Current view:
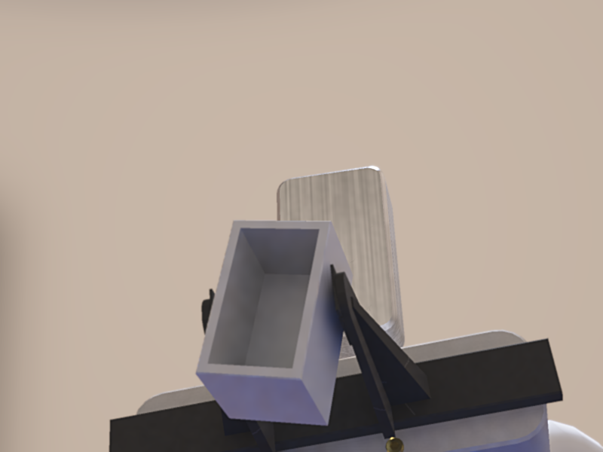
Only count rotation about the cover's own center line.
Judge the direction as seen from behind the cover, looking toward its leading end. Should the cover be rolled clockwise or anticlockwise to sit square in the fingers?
Clockwise
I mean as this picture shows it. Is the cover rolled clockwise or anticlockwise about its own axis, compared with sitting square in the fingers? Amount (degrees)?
16 deg clockwise
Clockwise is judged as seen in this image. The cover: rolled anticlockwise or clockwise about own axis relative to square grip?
Clockwise
